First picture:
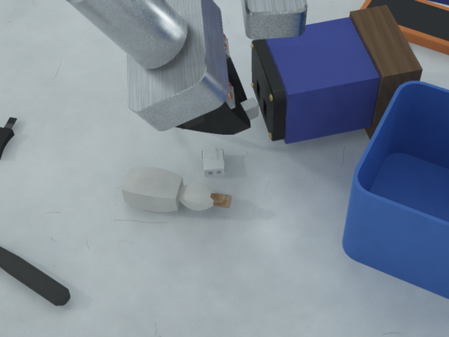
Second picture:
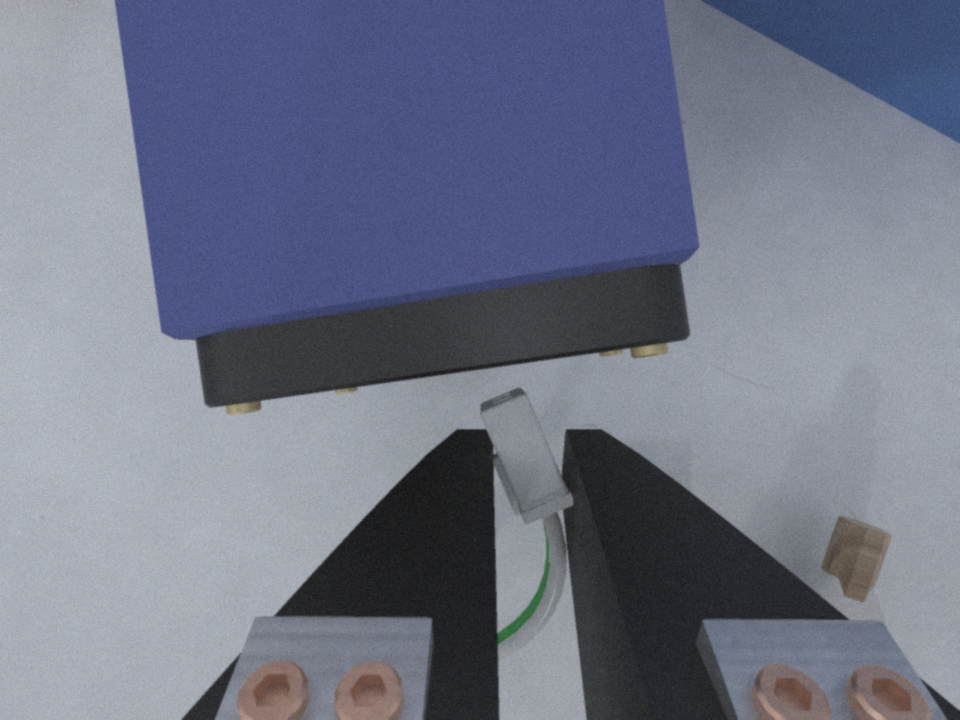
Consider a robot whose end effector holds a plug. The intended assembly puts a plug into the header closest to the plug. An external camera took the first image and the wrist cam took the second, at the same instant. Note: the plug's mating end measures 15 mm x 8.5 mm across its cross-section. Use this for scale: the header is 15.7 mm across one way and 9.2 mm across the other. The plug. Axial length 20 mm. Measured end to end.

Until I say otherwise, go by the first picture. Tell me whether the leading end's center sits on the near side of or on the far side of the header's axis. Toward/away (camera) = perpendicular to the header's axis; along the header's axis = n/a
Far side
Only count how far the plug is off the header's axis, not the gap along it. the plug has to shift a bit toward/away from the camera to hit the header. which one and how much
toward, 2.6 mm
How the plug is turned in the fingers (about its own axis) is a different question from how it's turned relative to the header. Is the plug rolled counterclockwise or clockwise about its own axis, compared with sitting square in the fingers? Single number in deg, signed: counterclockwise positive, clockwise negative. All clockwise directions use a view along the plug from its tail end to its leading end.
-1
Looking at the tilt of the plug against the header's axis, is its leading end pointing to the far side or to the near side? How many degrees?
Far side, 7 degrees
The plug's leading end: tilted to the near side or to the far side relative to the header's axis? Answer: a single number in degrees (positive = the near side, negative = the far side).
-7
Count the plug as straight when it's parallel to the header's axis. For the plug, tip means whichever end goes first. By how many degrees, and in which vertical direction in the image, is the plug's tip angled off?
13° up
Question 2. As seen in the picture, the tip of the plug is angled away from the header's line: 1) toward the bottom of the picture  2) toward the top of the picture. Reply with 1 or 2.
2
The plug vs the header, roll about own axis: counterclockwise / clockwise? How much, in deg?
Clockwise, 6 degrees
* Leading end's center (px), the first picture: [255, 106]
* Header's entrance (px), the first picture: [265, 108]
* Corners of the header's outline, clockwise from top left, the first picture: [263, 96], [266, 105], [266, 120], [263, 111]
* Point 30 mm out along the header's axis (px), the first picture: [225, 116]
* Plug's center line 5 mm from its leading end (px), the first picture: [249, 109]
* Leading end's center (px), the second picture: [501, 398]
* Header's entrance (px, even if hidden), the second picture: [516, 362]
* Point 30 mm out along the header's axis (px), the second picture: [541, 530]
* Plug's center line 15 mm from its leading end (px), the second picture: [534, 476]
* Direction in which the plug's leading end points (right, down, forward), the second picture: [-0.39, -0.92, -0.02]
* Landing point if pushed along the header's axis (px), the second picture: [496, 365]
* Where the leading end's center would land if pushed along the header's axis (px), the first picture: [263, 105]
